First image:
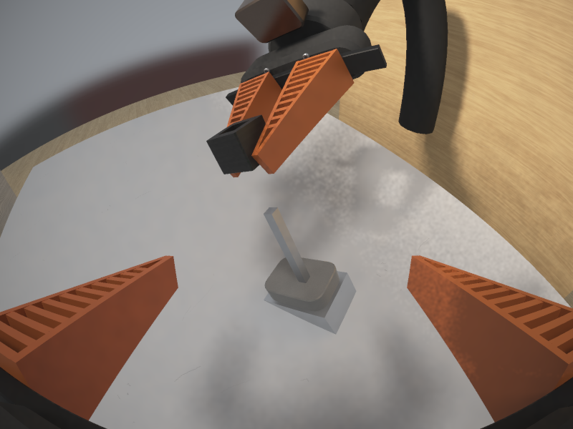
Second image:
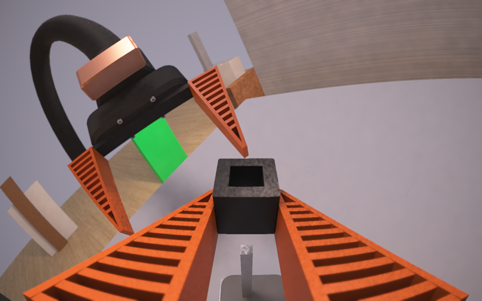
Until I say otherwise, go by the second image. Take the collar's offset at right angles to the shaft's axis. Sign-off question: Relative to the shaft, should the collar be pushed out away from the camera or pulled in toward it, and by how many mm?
Out away from the camera, 2 mm
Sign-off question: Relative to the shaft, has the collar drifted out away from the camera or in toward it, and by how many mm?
In toward the camera, 2 mm
